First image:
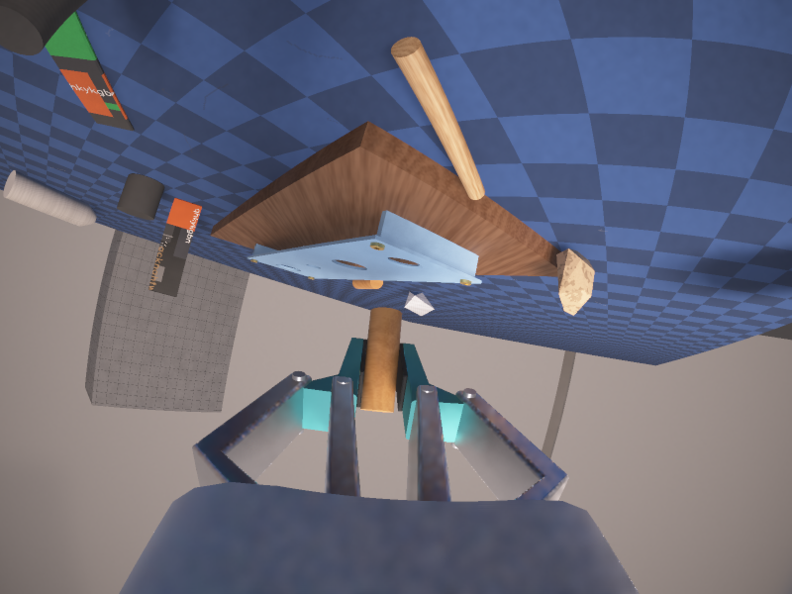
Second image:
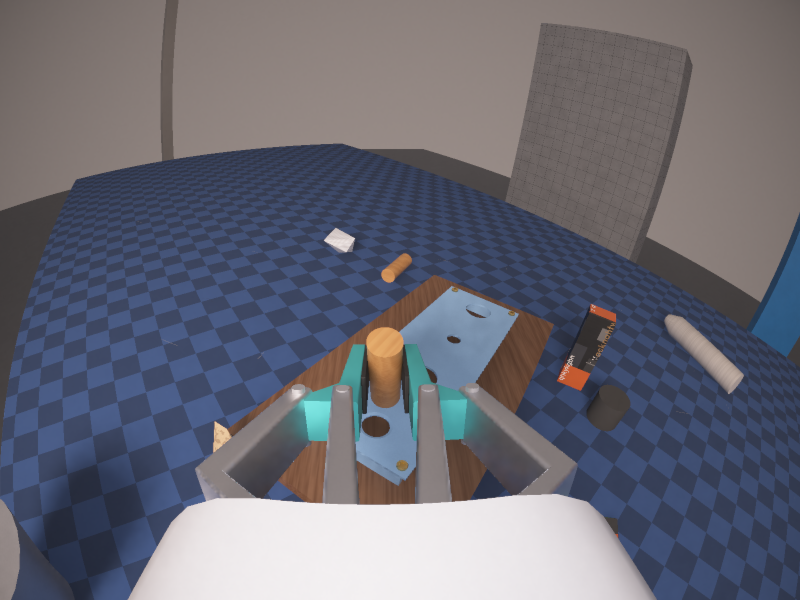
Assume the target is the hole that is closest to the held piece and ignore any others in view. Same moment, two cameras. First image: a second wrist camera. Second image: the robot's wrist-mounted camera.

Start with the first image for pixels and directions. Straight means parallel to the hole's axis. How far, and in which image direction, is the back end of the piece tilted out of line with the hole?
6.9° to the right

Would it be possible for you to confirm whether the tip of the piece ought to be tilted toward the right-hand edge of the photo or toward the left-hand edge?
It ought to be tilted toward the right-hand edge.

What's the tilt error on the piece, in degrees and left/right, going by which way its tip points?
6.9° left

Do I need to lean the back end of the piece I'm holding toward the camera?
No.

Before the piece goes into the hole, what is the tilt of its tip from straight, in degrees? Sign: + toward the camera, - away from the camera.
-15.0°

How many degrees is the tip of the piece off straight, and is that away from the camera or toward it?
15.0°, away from the camera

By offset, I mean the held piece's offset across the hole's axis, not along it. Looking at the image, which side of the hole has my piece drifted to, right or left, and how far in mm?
Left, 3 mm

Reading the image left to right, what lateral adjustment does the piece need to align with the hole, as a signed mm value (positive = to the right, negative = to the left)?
+3 mm
